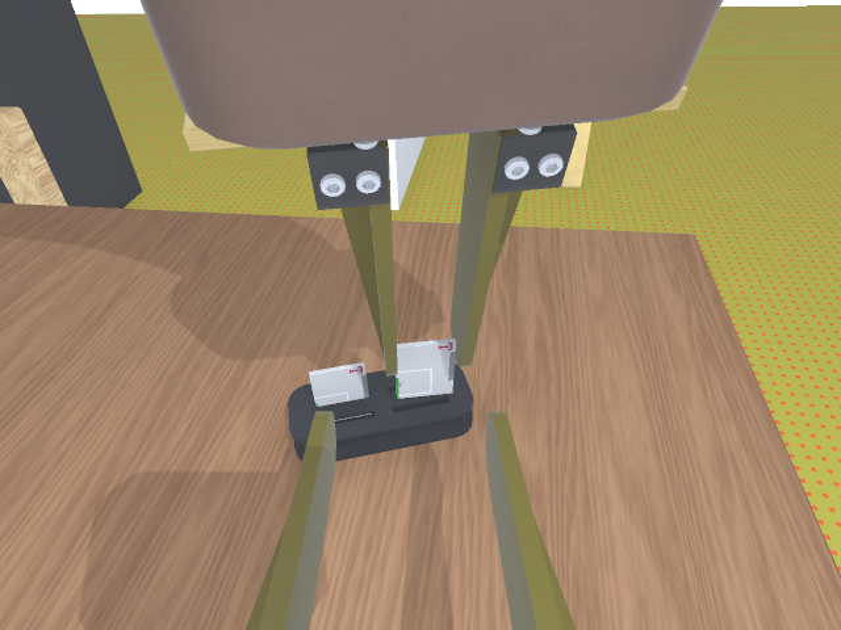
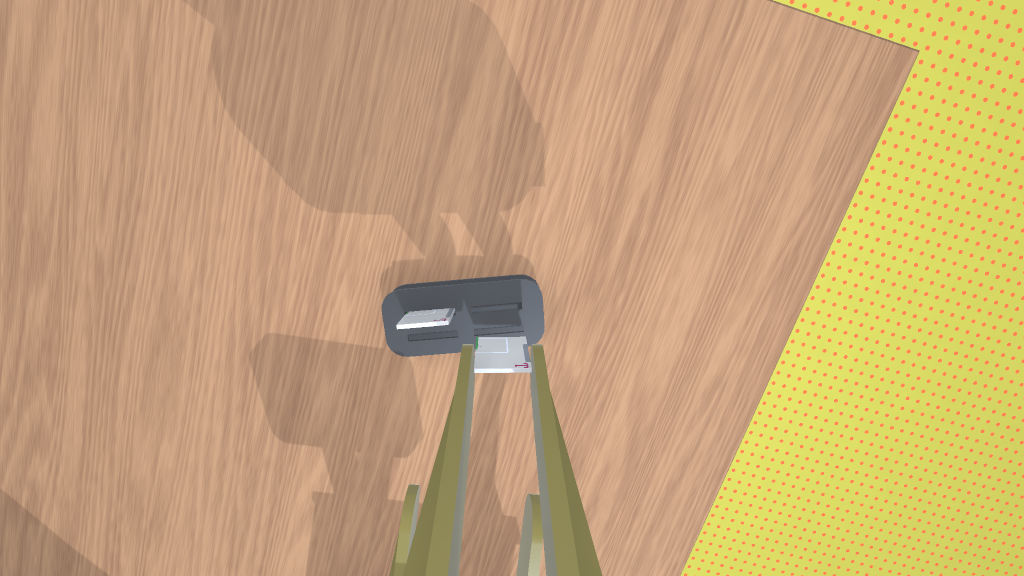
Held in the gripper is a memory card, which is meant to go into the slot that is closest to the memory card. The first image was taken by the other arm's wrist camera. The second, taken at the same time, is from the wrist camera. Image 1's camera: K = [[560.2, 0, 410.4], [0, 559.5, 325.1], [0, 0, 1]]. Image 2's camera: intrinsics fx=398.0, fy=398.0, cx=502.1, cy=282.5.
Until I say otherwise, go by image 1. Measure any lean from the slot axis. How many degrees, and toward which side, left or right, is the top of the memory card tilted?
2 degrees, right
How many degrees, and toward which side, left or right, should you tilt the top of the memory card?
2 degrees, left
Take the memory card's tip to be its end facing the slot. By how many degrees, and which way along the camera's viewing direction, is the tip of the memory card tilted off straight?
5° away from the camera
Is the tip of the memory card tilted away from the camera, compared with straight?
Yes
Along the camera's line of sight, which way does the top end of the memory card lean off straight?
Toward the camera
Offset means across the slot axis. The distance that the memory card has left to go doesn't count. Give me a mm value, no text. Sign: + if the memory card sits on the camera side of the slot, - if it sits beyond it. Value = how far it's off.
1.5
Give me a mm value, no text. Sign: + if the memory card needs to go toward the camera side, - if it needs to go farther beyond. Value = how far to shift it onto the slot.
-1.5
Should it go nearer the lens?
No
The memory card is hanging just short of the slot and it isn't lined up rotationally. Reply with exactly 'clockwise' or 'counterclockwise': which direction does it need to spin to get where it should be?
counterclockwise
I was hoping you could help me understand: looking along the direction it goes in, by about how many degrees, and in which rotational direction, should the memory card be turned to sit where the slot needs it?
5° counterclockwise
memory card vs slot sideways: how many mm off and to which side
1.5 mm, right
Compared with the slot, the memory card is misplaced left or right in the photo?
Right
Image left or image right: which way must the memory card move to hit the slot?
Image left
